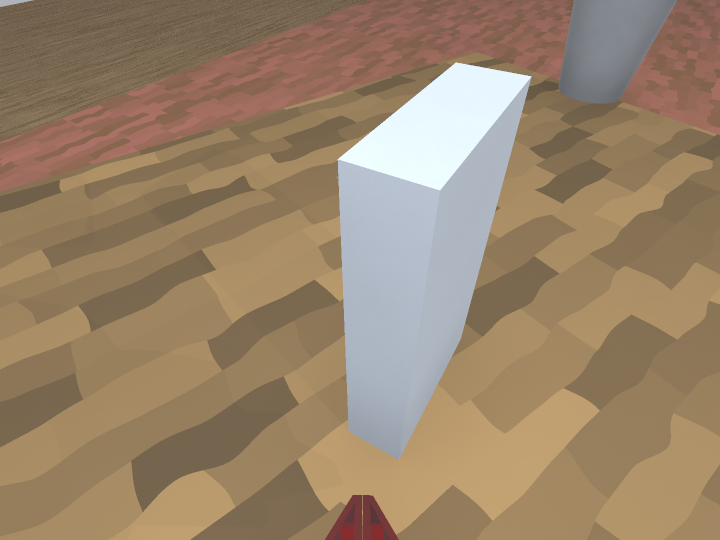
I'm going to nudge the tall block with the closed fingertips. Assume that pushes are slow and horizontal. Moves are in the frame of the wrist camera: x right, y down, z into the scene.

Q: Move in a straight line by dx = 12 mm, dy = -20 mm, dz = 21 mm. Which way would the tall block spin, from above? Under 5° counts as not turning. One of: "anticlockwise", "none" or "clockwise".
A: none
